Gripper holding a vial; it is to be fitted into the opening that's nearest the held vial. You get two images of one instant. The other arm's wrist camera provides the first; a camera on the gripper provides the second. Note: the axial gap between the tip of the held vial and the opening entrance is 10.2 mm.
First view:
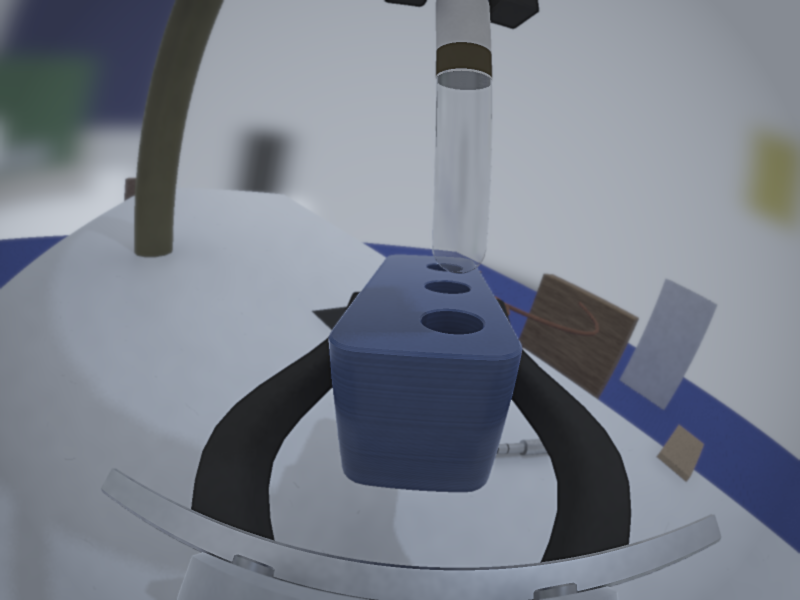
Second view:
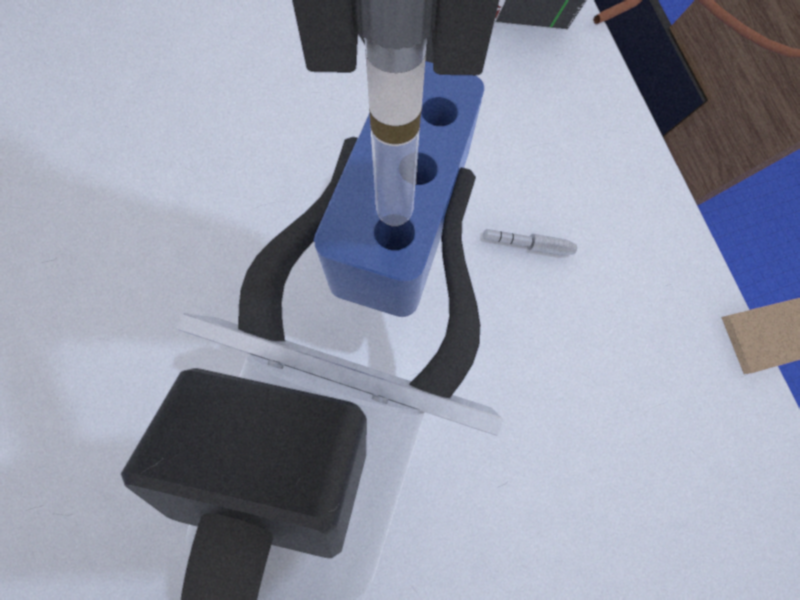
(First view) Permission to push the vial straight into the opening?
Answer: Yes. It's lined up and straight, so push it straight in.
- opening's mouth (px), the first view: [452, 320]
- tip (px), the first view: [457, 272]
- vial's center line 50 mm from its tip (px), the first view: [463, 27]
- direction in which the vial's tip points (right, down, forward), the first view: [-0.02, 0.95, 0.32]
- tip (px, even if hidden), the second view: [394, 216]
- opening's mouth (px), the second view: [394, 231]
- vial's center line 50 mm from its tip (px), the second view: [395, 78]
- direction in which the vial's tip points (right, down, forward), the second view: [-0.02, 0.34, 0.94]
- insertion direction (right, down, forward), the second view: [-0.02, 0.34, 0.94]
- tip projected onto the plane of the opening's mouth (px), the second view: [394, 233]
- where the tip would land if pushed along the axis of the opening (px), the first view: [453, 321]
